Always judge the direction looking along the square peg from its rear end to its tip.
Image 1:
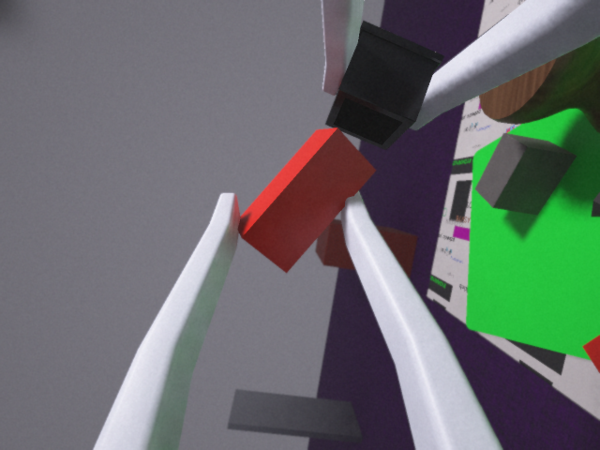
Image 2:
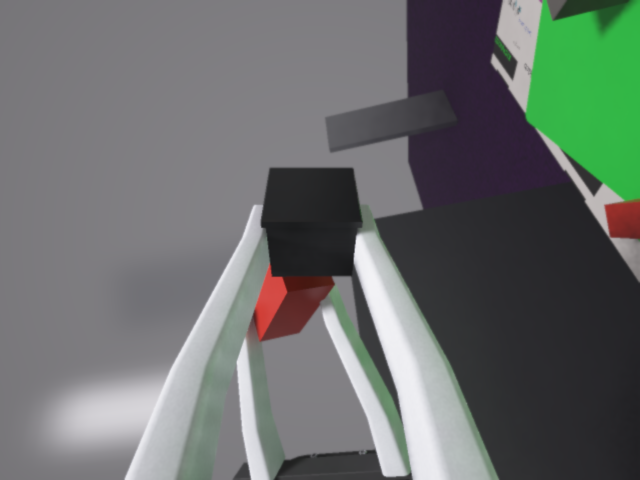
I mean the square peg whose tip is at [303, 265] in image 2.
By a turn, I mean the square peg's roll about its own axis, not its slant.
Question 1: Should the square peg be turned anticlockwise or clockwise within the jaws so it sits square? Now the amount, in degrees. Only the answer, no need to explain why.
anticlockwise, 21°
